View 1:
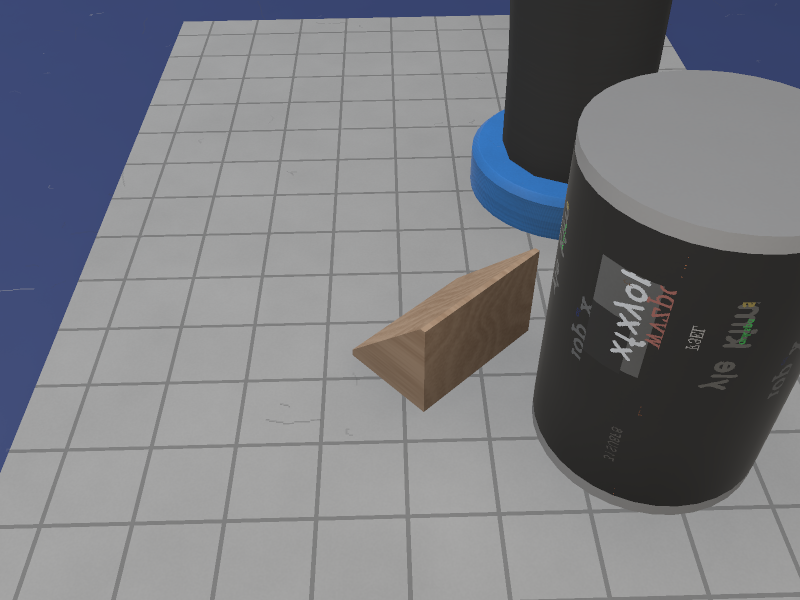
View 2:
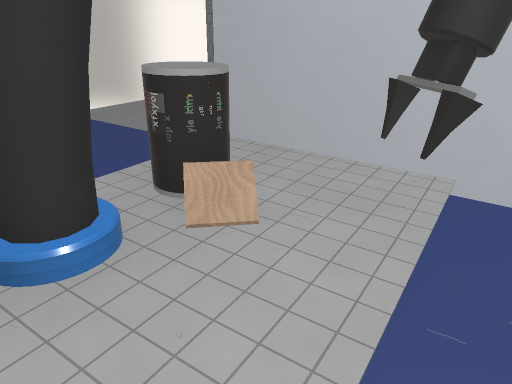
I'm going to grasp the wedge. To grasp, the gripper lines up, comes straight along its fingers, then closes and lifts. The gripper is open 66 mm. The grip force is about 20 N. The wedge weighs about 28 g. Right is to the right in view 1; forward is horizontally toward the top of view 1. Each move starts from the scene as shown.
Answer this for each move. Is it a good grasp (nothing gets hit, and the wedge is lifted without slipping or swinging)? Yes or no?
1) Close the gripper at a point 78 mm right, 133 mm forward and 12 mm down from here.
No
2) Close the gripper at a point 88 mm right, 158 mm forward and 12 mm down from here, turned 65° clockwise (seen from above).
No
